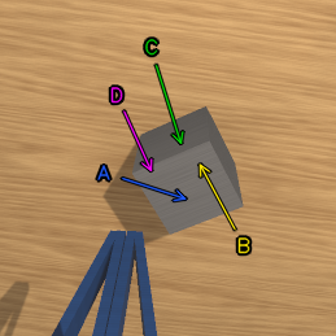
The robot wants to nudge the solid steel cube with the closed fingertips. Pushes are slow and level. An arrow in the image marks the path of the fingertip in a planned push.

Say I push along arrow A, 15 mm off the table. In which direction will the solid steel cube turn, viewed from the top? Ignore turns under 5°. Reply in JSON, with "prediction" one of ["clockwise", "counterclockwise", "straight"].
{"prediction": "counterclockwise"}

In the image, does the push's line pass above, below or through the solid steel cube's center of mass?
Below it

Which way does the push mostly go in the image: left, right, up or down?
right

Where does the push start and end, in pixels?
From (122, 178) to (185, 198)
